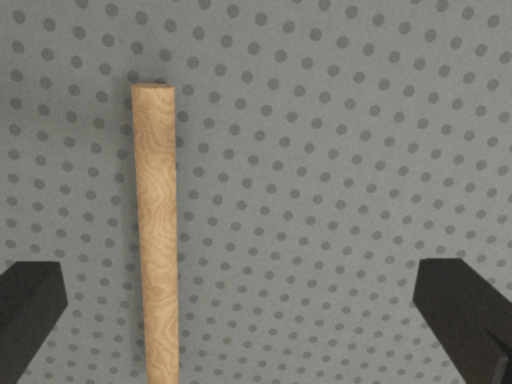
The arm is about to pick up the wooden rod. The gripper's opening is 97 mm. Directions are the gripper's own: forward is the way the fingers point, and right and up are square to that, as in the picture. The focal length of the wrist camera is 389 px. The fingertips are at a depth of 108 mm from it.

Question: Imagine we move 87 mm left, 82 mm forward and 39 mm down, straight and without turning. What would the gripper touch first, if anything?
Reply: Nothing

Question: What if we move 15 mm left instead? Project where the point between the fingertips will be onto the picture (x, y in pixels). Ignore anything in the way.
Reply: [189, 281]

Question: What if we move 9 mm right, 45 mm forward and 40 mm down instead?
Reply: [264, 299]
